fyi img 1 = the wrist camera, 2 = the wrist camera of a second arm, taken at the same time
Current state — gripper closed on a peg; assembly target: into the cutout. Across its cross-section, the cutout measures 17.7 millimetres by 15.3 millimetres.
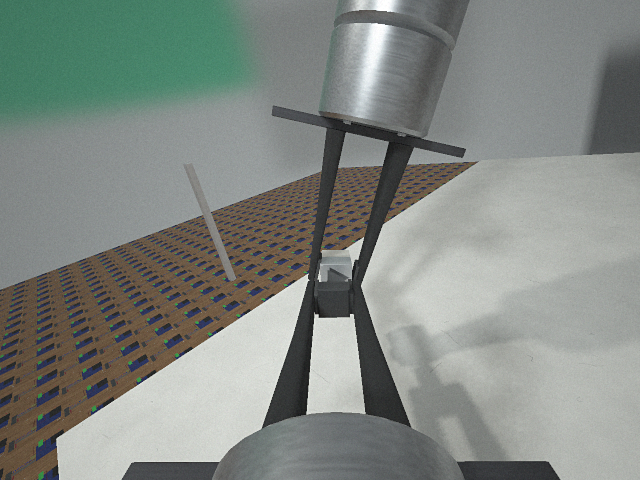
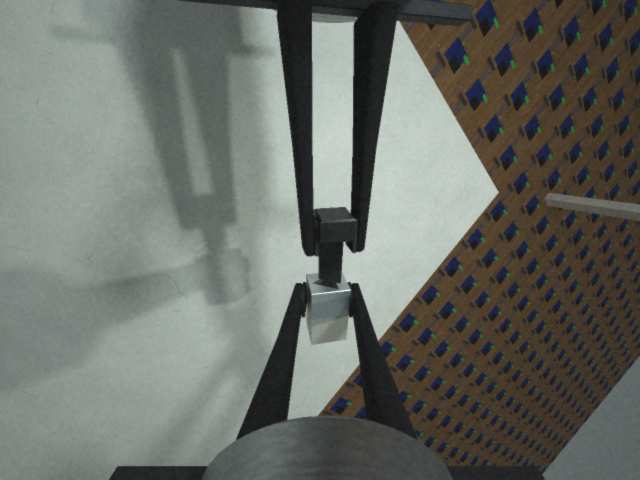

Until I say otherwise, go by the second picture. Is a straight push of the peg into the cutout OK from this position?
No. Shift the peg 2.3 mm left. Then guide it straight in.
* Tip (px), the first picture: [333, 278]
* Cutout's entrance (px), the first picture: [336, 277]
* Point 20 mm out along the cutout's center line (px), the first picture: [336, 288]
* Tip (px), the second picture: [331, 277]
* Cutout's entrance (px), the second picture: [327, 281]
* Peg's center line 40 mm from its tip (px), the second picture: [334, 217]
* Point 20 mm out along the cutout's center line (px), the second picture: [328, 254]
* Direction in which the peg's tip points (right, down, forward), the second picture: [-0.03, 0.87, 0.50]
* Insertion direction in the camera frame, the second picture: [-0.03, 0.86, 0.50]
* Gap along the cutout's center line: 3.5 mm
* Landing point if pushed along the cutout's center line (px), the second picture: [331, 282]
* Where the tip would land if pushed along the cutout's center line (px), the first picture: [333, 277]
